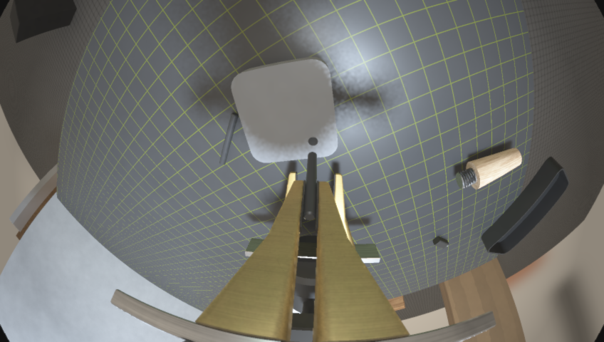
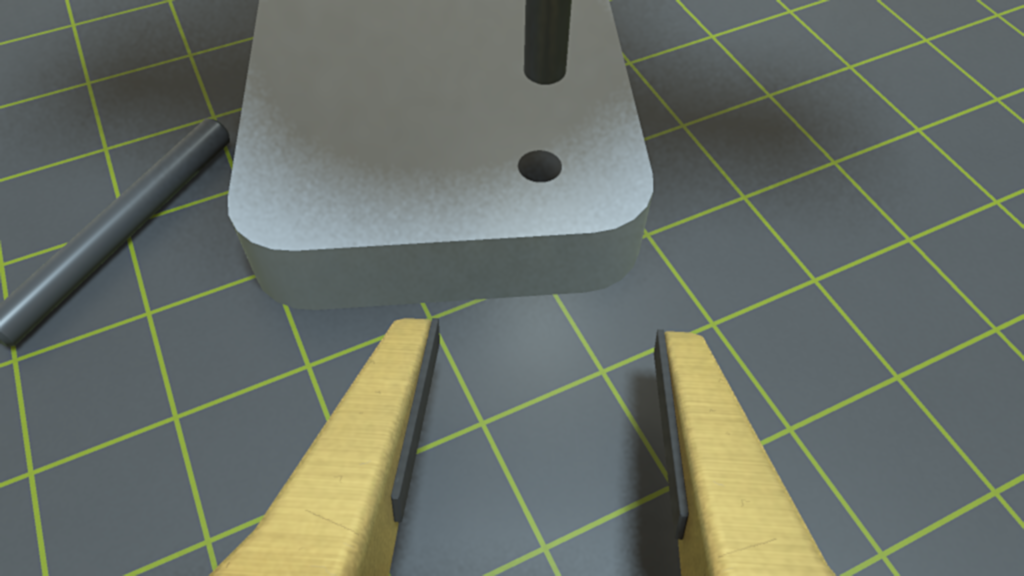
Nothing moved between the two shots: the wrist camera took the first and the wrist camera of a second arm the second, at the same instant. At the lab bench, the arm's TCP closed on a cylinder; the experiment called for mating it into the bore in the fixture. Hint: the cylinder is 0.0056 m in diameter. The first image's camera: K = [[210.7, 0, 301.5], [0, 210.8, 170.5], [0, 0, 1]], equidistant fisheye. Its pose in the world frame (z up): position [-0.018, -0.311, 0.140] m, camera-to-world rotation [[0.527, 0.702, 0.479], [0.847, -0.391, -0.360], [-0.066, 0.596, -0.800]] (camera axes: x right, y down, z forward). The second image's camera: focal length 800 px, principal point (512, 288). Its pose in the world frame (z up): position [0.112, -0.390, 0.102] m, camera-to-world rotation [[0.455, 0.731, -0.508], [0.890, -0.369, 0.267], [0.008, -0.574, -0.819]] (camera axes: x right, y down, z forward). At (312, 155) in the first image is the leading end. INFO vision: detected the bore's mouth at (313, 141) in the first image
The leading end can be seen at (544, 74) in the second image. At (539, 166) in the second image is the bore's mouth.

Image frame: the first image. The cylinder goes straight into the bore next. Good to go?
Yes. It's lined up and straight, so slide it straight in.
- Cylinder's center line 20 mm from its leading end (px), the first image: (311, 175)
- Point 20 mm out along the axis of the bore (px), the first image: (312, 157)
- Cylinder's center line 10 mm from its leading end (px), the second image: (548, 9)
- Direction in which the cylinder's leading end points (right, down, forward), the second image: [-0.01, 0.57, 0.82]
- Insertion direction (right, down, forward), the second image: [-0.01, 0.57, 0.82]
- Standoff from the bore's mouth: 17 mm
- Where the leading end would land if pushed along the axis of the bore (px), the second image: (539, 166)
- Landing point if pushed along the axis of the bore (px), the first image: (313, 141)
